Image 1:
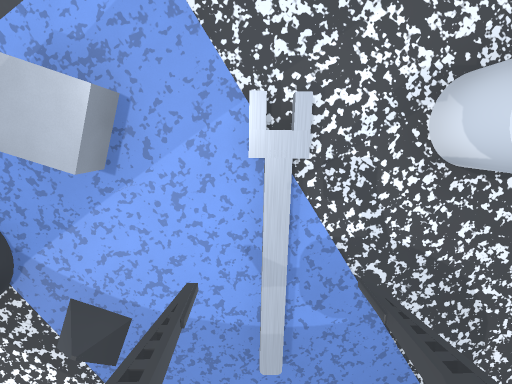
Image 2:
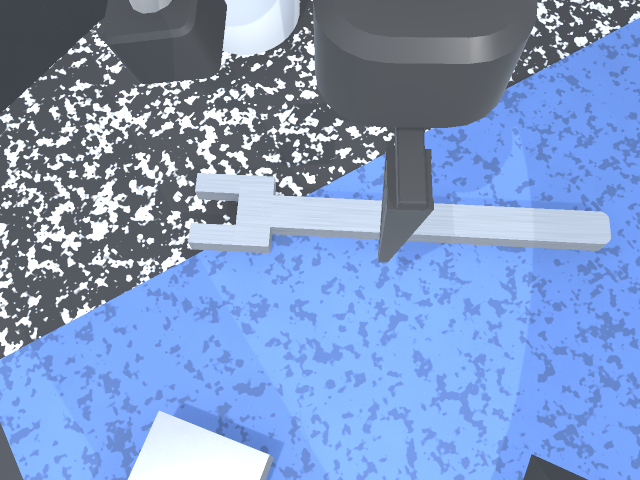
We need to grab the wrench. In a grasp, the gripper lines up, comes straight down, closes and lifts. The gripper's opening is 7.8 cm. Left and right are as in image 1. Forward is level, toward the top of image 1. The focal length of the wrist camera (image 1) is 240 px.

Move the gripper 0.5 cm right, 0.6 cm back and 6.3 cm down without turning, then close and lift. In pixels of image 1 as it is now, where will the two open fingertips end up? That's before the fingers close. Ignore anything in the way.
(225, 243) and (328, 241)

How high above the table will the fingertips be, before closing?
1.4 cm

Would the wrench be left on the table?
Yes.
